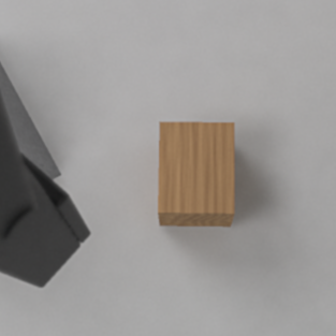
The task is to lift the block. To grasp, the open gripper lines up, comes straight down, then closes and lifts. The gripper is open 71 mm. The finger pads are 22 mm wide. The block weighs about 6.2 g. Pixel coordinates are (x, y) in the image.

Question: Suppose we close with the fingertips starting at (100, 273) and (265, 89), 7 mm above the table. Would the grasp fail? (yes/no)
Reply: no
